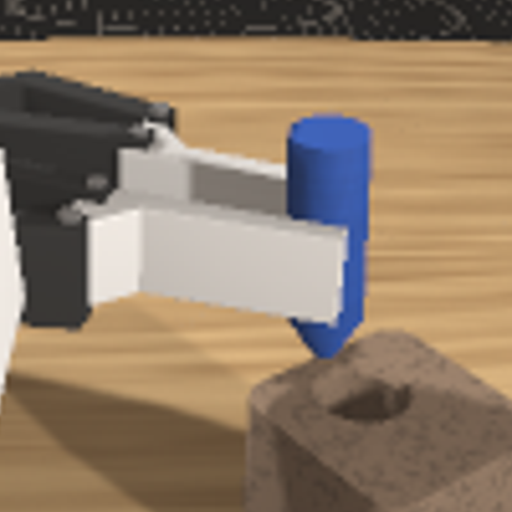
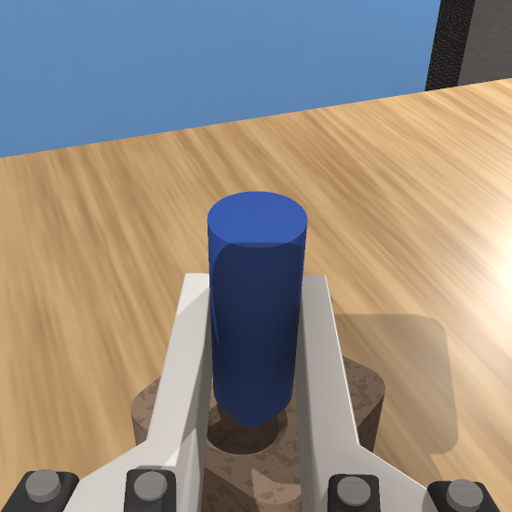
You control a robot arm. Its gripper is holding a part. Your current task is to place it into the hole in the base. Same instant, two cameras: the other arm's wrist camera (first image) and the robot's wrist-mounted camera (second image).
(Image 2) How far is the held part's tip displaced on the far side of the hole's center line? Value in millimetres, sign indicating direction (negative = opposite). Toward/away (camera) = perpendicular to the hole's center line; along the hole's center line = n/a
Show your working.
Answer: Image 2: leading end at [252, 419], hole at [241, 419]
Image 1: leading end at [323, 352], hole at [362, 392]
Let g be the gap along the axis, d the offset away from image 2's camera, and s the offset to the right in image 2
s ≈ 2.6 mm
In image 2 it looks 0.1 mm out along the axis: 0.67 g + 0.74 d - 0.01 s = 0.1
In image 1 it looks -9.9 mm across the axis (right is positive): 0.99 d - 0.12 s = -9.9
Solving: g = 10.9 mm, d = -9.7 mm
=> -9.7
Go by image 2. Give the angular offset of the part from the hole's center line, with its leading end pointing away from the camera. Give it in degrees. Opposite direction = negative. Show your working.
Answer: If it were straight, the part would be seen about 42° from end-on
It's seen about 39° from end-on
Its tail end leans 42 - 39 = 3° towards the camera, so its leading end points away from the camera
=> 3
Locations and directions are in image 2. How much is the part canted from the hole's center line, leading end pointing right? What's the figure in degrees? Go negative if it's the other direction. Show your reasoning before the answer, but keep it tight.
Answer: Leading end at [252, 419]
50 mm back along its center line: [256, 247]
If it were straight, that would be at [255, 239]
The difference has a component of 1.4 px right
At about 5.37 px/mm, that's 1.4 / 5.37 = 0.3 mm
Its tail end leans asin(0.3 / 50) = 0° that way
=> 0
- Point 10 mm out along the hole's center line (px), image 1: [366, 357]
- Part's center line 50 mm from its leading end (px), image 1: [329, 159]
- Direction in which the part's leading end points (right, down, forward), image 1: [0.00, 0.87, 0.50]
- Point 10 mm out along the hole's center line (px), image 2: [241, 392]
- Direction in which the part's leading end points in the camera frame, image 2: [0.00, 0.73, 0.68]
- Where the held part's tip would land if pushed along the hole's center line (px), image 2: [251, 449]
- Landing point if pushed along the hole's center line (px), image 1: [320, 390]
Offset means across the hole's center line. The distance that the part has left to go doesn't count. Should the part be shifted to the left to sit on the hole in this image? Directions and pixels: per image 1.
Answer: No
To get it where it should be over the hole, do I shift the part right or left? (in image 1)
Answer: right
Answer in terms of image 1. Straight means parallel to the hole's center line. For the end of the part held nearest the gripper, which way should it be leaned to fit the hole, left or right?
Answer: right
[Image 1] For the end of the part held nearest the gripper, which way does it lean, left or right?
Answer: left
